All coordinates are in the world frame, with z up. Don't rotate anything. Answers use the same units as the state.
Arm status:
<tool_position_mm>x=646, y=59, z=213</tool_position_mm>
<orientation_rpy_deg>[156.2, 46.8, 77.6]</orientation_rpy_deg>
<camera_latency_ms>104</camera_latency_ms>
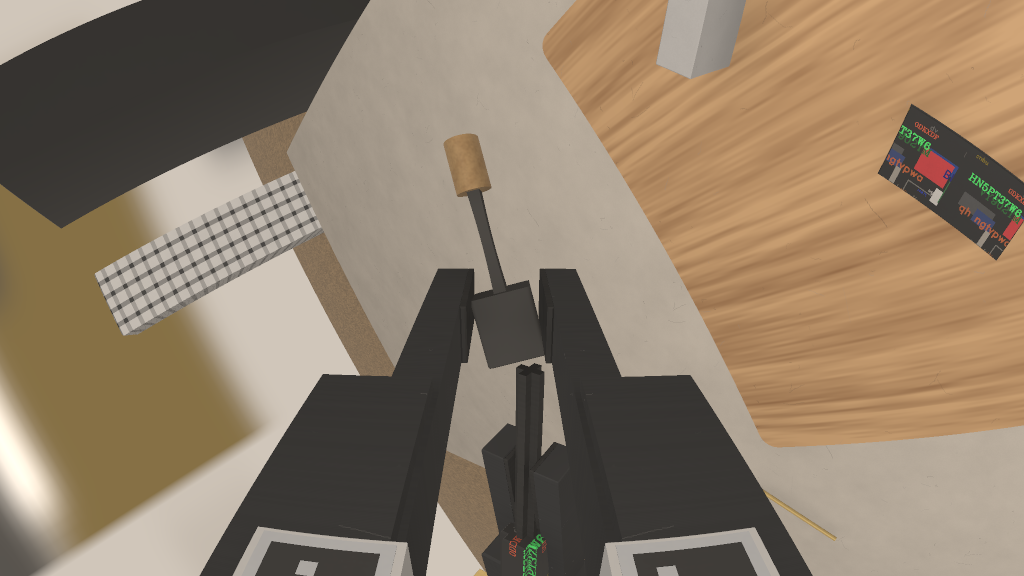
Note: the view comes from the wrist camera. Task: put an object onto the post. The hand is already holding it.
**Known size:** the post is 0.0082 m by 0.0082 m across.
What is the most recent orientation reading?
[156.2, 46.8, 77.6]
